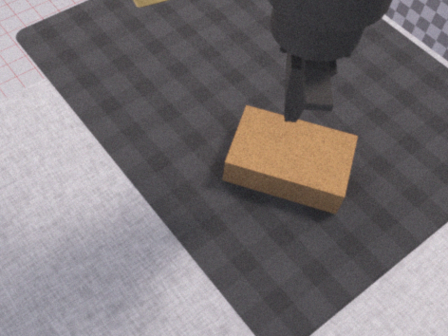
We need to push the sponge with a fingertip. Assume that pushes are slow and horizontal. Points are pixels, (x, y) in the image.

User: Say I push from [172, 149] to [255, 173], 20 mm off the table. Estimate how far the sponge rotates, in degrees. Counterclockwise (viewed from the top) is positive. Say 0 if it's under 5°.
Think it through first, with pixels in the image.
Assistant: In the image, it goes mostly right.
The center of mass is at [289, 158]. Projected to the push's height, it's at [291, 154].
The push's line passes below the center of mass.
Pushing right, below the center of mass, turns it counterclockwise.
Answer: 17
